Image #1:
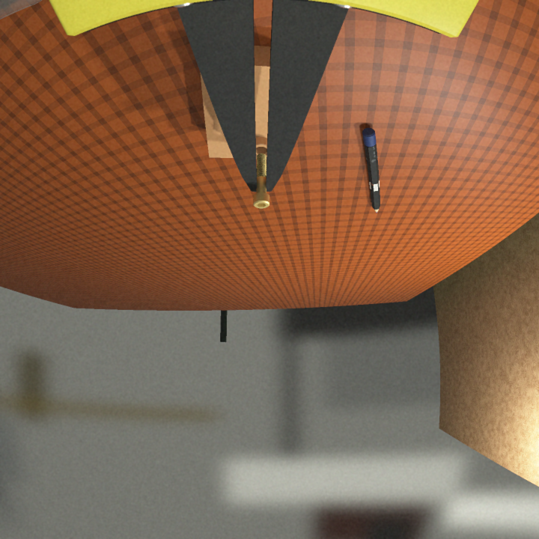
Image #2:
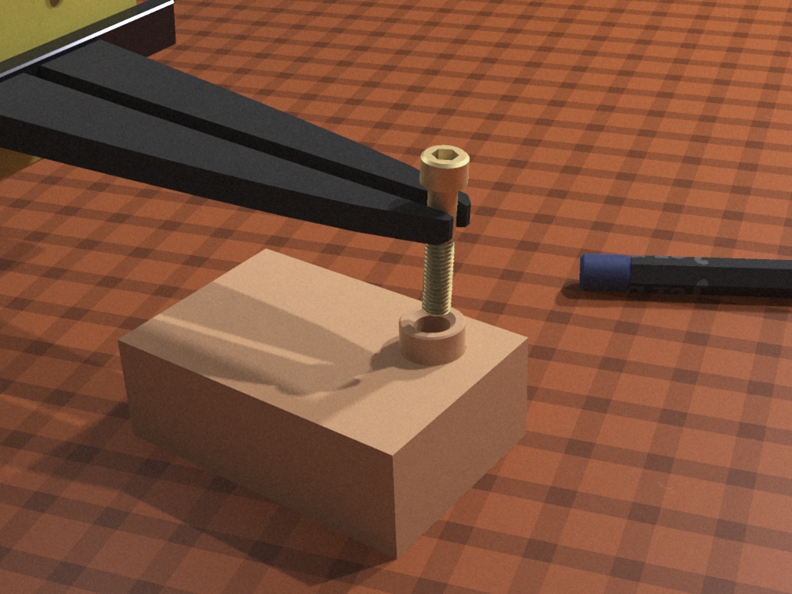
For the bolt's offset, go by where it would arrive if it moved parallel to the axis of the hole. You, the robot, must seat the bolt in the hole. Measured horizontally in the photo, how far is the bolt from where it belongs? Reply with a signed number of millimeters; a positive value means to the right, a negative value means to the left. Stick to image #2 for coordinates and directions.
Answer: +0.9 mm
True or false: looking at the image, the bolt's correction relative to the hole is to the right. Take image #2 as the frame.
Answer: False
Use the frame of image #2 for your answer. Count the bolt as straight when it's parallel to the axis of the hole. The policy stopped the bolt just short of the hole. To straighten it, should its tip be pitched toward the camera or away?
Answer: Its tip should be pitched toward the camera.
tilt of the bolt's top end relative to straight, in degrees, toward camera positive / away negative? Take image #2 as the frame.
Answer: +2°
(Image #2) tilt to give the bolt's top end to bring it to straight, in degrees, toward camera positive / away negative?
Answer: -2°
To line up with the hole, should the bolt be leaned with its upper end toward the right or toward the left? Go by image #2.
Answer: Its upper end should be leaned toward the left.
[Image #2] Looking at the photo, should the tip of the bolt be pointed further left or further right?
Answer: It should be pointed further right.
